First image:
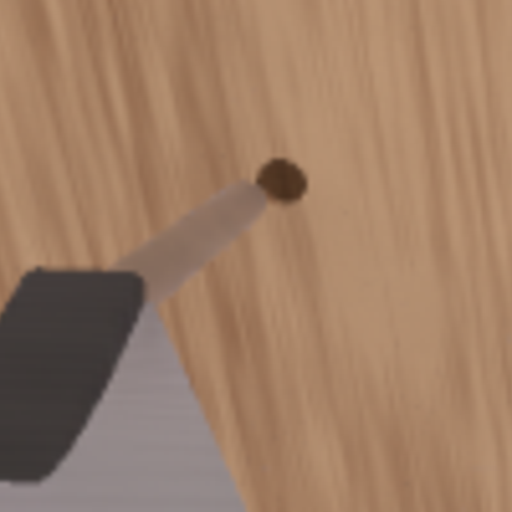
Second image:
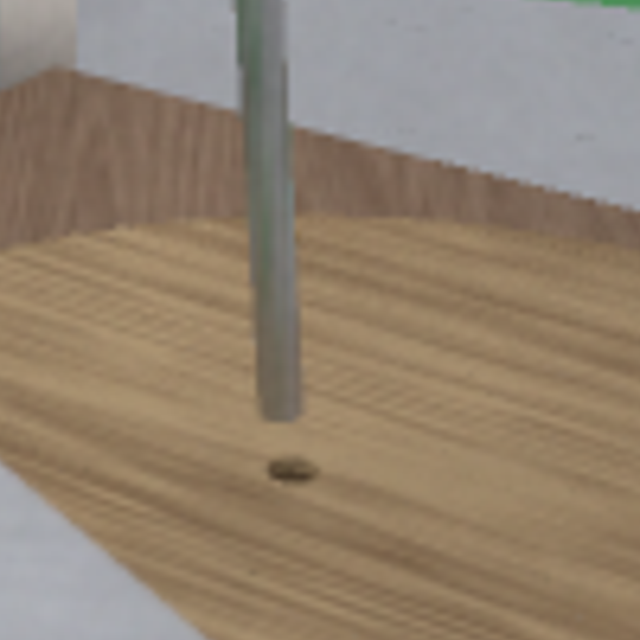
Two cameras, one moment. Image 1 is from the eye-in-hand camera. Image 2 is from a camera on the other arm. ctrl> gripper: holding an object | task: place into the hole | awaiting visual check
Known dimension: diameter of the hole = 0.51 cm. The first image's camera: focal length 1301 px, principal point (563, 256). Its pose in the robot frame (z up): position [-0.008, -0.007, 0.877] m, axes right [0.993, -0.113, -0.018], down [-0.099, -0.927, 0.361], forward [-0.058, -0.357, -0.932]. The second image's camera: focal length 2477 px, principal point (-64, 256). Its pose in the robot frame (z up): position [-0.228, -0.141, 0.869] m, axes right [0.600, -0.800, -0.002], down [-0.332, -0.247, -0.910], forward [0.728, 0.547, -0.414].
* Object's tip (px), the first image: (244, 202)
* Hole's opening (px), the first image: (281, 182)
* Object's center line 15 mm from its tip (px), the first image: (201, 234)
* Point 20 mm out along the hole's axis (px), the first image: (231, 254)
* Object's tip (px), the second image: (281, 413)
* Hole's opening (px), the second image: (293, 470)
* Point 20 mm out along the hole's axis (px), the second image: (305, 280)
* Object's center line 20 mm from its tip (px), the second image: (270, 210)
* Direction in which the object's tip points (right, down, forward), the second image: [0.09, 0.95, 0.31]
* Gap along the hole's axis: 6.8 mm
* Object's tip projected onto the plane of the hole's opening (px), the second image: (277, 477)
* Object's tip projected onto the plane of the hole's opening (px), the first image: (260, 180)

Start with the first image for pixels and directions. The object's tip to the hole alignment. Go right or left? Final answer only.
Right

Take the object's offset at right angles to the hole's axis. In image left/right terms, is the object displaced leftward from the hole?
Yes

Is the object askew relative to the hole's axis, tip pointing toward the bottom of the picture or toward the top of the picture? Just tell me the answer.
Down

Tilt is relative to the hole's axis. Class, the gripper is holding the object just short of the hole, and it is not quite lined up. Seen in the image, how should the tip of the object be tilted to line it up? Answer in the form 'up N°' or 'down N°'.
up 8°
